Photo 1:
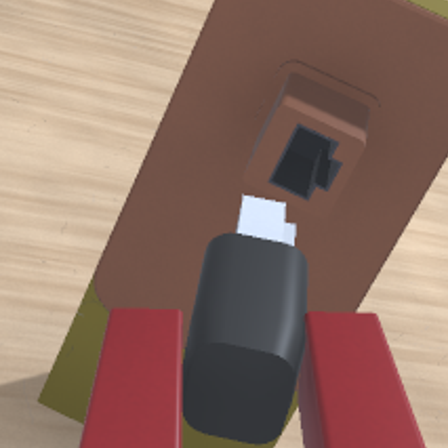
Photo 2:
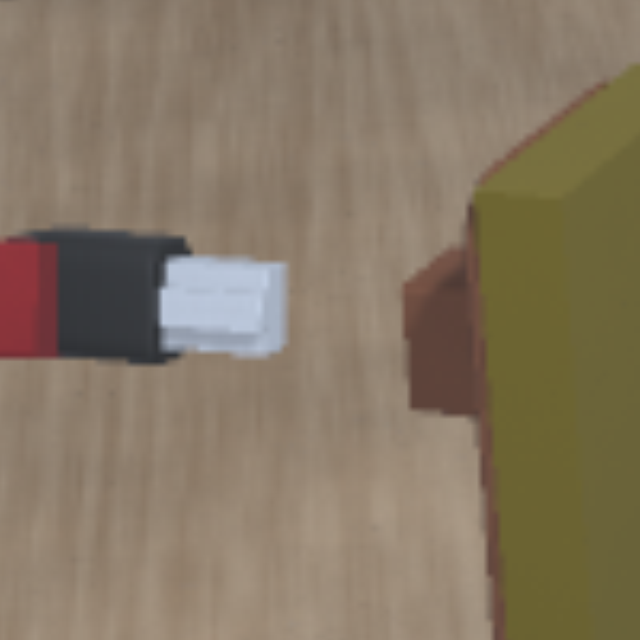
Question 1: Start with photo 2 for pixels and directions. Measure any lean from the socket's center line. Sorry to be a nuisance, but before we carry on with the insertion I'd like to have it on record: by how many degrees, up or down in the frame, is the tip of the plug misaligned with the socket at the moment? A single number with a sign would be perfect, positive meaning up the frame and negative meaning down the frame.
+2°
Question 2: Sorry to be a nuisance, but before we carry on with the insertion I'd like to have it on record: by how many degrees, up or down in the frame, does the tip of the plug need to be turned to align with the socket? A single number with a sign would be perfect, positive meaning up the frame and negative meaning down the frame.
-2°
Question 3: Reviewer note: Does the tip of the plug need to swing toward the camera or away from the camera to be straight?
The tip needs to swing 5° toward the camera.
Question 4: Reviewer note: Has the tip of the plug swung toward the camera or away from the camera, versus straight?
The tip has swung 5° away from the camera.
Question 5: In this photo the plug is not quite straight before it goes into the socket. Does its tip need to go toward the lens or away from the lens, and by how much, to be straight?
Toward the lens, 5°
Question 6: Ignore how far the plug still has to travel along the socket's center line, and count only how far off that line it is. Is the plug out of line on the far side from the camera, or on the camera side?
On the far side from the camera, 4.4 mm.
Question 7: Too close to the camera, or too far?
Too far.
